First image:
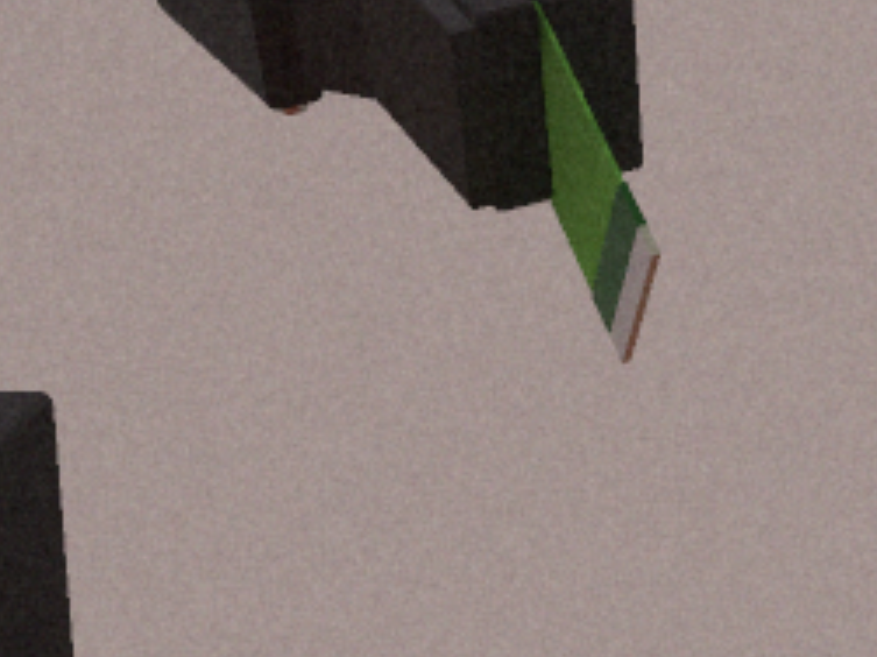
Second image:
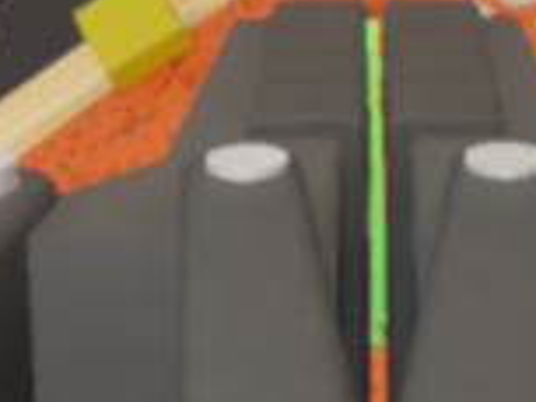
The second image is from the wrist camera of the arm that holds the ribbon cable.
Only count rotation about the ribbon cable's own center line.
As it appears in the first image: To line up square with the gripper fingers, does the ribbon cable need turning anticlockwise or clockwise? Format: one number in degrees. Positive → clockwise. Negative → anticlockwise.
-1
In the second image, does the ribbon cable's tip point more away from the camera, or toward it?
away
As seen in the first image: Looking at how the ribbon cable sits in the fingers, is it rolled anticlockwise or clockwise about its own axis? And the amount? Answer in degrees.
clockwise, 1°
